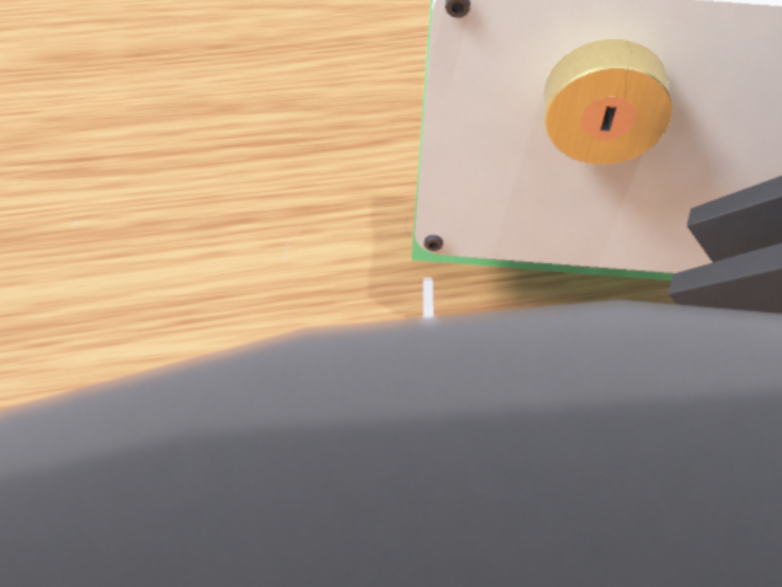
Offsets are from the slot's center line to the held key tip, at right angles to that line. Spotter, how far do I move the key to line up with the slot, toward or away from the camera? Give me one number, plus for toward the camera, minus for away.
+11 mm
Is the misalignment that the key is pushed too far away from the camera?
Yes
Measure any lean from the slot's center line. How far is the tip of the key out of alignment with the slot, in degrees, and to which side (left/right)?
3 degrees, left
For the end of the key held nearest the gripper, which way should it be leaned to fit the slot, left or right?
left
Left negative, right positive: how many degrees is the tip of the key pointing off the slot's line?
-3°
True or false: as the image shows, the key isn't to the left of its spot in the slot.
False
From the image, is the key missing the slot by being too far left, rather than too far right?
Yes
